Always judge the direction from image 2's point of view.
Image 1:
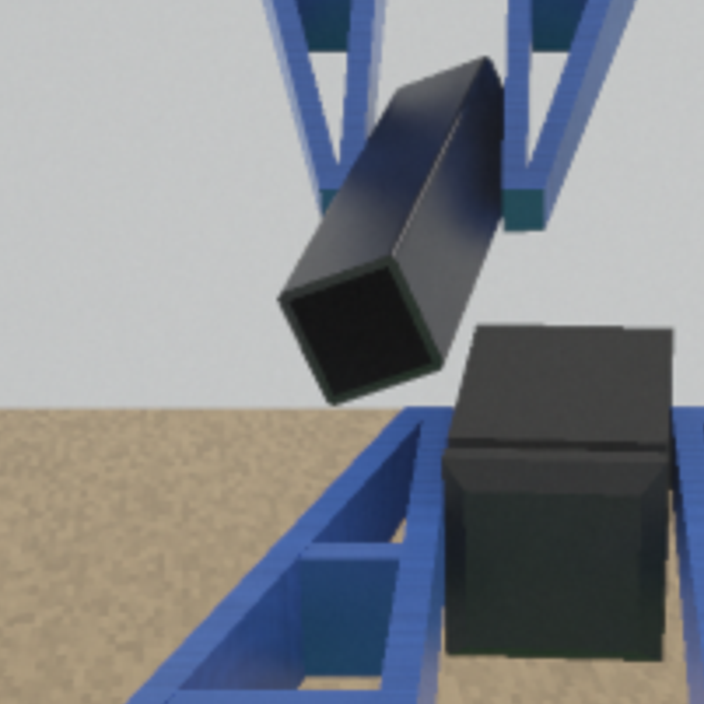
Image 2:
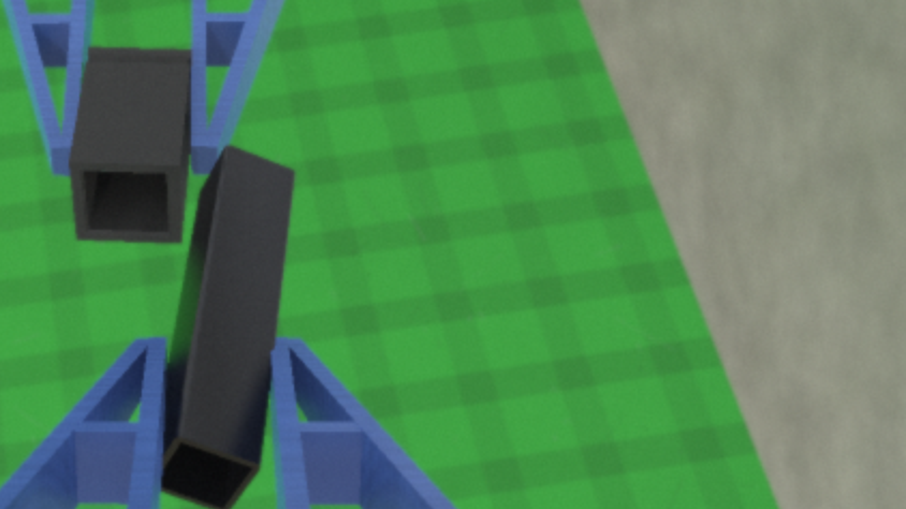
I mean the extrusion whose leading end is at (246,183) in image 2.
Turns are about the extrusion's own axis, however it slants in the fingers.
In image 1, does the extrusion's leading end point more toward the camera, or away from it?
toward
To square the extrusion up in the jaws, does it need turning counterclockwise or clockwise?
counterclockwise
